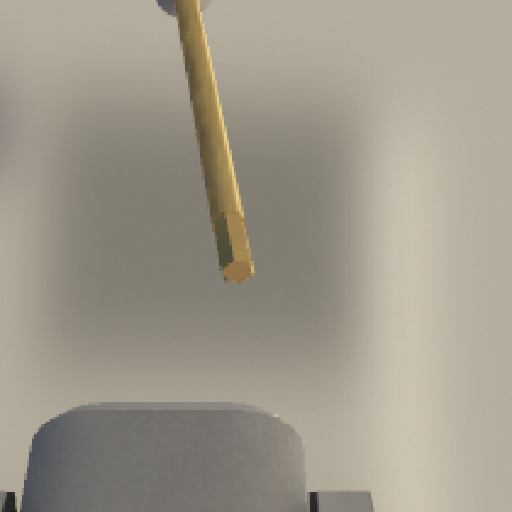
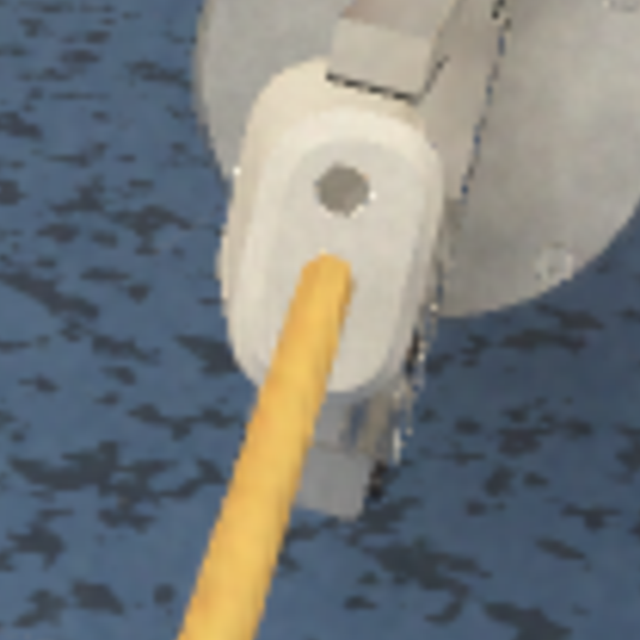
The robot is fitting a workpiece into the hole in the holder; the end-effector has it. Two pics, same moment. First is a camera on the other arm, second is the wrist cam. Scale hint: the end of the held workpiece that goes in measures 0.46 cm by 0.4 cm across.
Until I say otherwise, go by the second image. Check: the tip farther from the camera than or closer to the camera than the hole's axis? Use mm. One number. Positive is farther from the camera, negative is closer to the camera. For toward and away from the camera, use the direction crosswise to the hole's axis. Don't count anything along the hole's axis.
-1.6
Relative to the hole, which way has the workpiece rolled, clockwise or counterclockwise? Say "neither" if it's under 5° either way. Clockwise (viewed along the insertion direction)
Clockwise
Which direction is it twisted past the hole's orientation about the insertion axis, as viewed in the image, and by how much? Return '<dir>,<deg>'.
clockwise,12
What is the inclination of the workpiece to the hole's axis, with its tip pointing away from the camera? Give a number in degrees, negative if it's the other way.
-2
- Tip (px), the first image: (237, 271)
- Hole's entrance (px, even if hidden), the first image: (236, 443)
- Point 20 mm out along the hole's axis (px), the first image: (238, 294)
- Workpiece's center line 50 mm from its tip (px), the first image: (201, 80)
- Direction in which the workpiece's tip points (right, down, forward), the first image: [0.14, 0.47, -0.87]
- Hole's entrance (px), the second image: (342, 191)
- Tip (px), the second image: (328, 277)
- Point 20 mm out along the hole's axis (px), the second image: (364, 257)
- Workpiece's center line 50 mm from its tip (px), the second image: (235, 577)
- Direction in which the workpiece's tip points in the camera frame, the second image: [0.17, -0.43, 0.89]
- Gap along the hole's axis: 26.6 mm
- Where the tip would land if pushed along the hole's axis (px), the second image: (302, 186)
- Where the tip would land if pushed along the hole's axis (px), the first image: (234, 462)
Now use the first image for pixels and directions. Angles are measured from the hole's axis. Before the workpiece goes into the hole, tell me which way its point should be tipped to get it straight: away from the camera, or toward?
Away
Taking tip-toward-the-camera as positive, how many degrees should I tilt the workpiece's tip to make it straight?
-11 degrees
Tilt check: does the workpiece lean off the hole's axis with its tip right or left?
Right
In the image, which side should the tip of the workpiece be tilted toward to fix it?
Left
